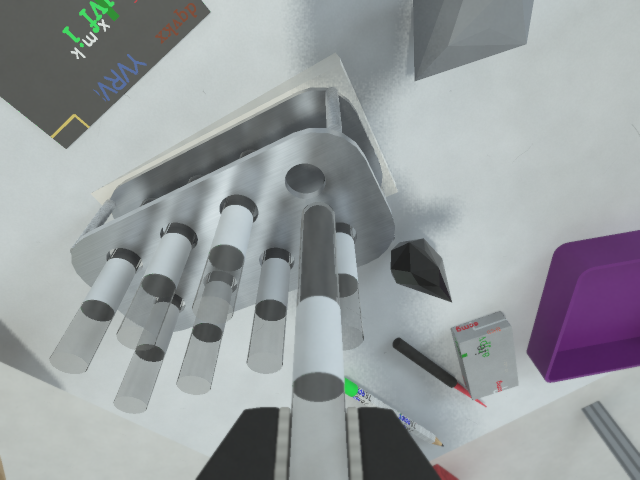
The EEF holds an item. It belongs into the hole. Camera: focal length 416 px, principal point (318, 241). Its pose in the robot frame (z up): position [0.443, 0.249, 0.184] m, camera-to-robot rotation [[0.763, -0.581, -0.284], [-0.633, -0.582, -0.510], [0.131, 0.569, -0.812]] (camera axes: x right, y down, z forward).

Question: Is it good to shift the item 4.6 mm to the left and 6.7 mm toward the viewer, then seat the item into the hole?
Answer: Yes. It's already straight, so go ahead.
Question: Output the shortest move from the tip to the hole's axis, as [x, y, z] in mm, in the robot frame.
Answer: [0.9, 8.1, -0.1]
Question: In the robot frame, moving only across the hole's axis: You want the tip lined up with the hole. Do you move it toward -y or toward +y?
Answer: +y
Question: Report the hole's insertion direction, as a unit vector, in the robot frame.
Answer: [0.14, -0.03, -0.99]
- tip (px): (318, 214)
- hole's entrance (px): (305, 181)
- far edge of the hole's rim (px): (305, 199)
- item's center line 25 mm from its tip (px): (318, 264)
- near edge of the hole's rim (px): (305, 163)
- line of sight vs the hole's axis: 31°
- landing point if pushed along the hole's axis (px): (318, 198)
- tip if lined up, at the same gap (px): (304, 197)
